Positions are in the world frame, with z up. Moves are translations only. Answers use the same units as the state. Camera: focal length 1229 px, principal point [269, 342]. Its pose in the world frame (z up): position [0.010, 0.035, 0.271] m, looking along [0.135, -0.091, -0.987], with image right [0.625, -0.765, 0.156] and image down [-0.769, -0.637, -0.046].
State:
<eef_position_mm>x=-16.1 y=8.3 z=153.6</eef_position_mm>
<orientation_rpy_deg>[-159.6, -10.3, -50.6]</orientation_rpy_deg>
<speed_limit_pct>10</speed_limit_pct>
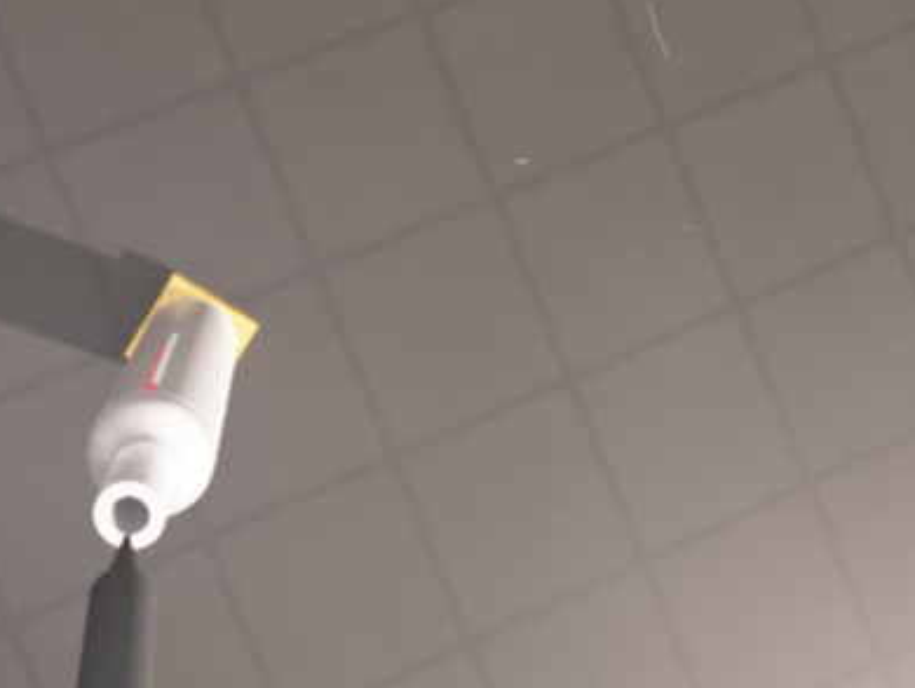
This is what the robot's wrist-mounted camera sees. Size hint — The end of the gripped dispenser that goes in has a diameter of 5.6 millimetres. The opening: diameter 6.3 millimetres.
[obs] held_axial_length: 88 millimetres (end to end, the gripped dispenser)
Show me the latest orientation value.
[-159.6, -10.3, -50.6]

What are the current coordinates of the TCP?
x=-16.1 y=8.3 z=153.6

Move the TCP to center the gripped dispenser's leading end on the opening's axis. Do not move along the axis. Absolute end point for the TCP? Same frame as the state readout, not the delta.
x=-17.6 y=8.5 z=153.1
